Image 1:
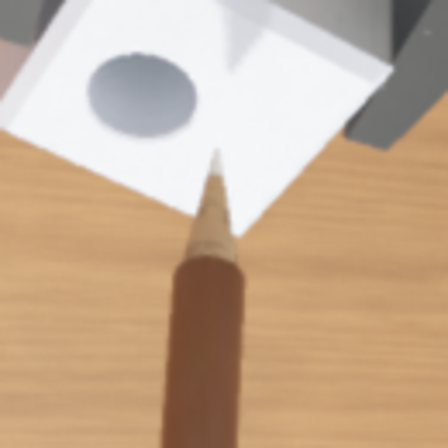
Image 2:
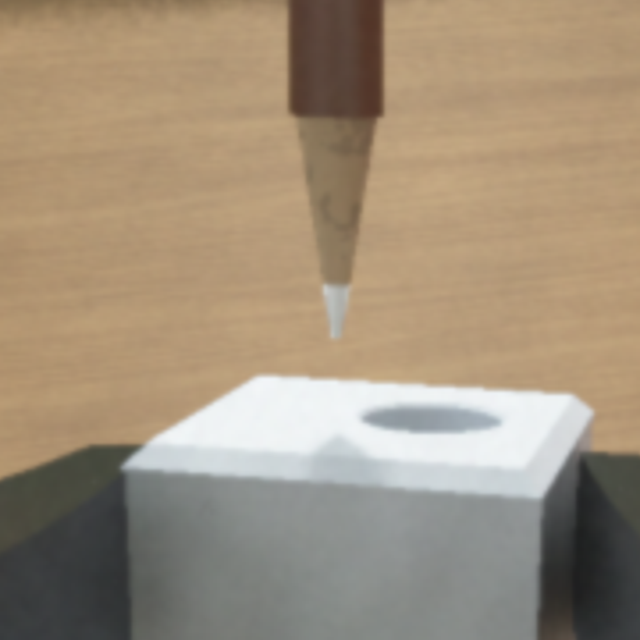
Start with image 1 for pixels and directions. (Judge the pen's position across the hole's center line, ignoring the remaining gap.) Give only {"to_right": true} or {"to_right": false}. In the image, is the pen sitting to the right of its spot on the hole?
{"to_right": true}
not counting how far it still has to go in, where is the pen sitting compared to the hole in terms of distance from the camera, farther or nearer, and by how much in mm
nearer, 1.0 mm
